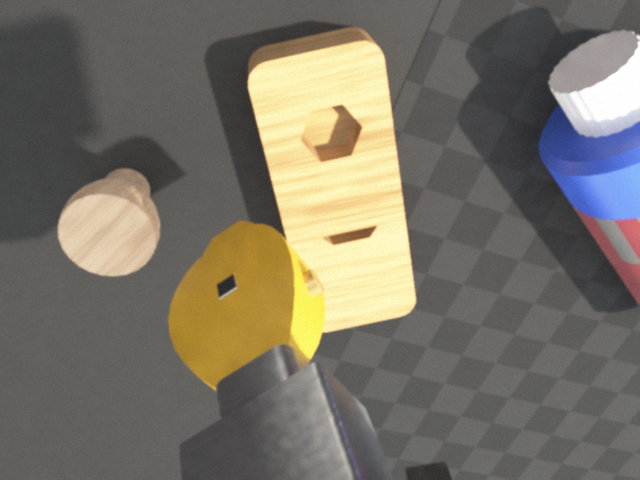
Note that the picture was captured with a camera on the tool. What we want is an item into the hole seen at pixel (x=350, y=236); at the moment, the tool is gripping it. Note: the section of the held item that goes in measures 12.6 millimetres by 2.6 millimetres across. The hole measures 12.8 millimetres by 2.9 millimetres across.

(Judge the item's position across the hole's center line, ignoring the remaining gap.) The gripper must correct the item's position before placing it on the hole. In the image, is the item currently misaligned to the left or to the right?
To the left

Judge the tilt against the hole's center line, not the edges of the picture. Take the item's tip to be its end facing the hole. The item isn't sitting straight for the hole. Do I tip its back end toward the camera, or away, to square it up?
Toward

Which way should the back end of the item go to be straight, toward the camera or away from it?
Toward the camera, by 7°.

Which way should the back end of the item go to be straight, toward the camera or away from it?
Toward the camera, by 7°.

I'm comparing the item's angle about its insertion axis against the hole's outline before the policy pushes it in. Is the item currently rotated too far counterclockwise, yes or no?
Yes.

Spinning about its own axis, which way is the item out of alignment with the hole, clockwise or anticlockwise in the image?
It's out anticlockwise.

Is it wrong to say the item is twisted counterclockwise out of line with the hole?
No

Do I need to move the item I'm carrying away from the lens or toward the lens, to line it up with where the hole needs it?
I need to move it away from the lens.

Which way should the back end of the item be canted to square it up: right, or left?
It should be canted left.
